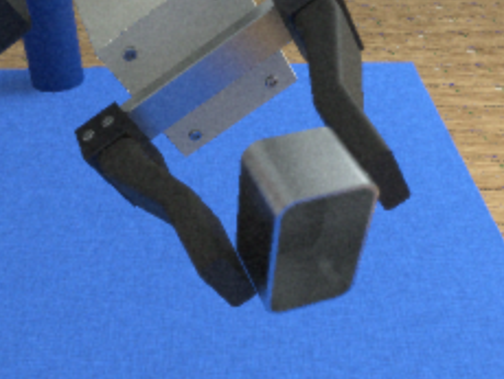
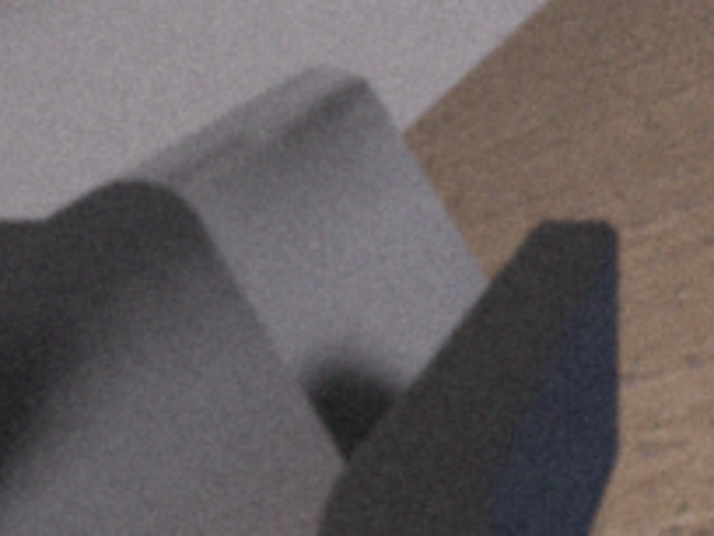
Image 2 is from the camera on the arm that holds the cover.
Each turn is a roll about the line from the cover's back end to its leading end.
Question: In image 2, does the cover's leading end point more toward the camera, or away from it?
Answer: Away
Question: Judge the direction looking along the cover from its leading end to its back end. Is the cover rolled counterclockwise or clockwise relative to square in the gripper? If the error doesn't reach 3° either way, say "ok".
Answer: Clockwise
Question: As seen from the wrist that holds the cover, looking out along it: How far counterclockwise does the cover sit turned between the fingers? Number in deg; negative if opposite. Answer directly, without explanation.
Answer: 31
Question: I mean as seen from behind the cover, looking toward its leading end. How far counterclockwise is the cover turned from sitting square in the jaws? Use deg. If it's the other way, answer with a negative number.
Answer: 31
